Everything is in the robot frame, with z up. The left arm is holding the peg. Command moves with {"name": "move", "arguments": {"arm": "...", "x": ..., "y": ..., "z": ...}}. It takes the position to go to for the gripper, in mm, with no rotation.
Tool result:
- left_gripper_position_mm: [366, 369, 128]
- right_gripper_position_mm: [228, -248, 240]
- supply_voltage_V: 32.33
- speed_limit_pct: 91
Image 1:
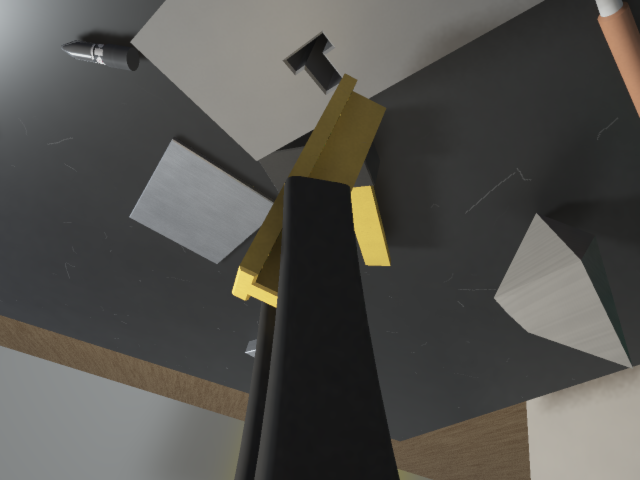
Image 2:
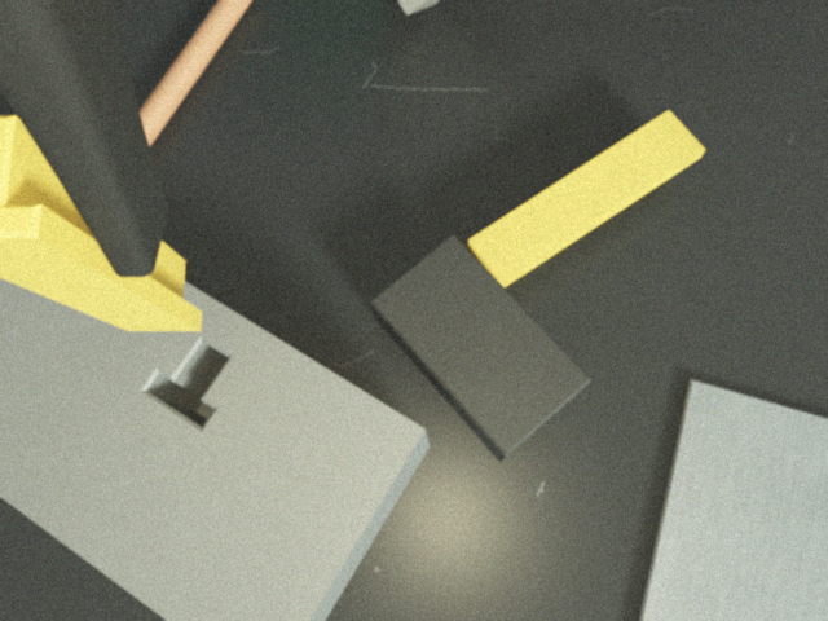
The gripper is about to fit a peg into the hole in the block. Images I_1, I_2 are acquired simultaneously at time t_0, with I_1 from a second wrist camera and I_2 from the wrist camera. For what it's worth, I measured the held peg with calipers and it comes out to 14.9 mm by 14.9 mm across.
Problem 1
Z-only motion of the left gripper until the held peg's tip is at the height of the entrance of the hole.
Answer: {"name": "move", "arguments": {"arm": "left", "x": 366, "y": 369, "z": 116}}
